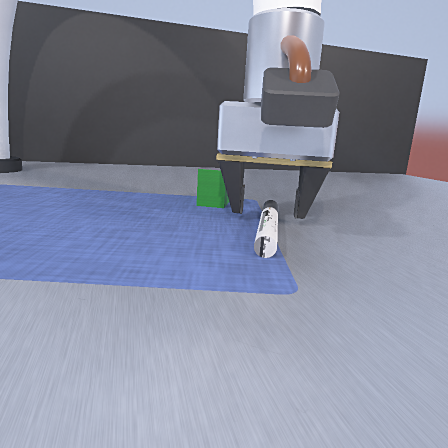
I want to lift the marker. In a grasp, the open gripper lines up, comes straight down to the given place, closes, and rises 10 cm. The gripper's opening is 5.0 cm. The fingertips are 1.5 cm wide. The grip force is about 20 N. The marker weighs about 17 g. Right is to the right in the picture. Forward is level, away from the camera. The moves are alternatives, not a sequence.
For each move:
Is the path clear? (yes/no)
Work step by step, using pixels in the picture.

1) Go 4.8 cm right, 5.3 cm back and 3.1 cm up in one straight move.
Path of the gripper's tip: (268, 214) to (338, 195)
Height above the table: 0.8 cm to 3.9 cm
Nothing is in the way.
Answer: yes

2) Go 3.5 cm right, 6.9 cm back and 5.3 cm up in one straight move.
Path of the gripper's tip: (268, 214) to (332, 169)
Height above the table: 0.8 cm to 6.1 cm
Nothing is in the way.
Answer: yes

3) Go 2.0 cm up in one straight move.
Path of the gripper's tip: (268, 214) to (269, 194)
Height above the table: 0.8 cm to 2.7 cm
Nothing is in the way.
Answer: yes
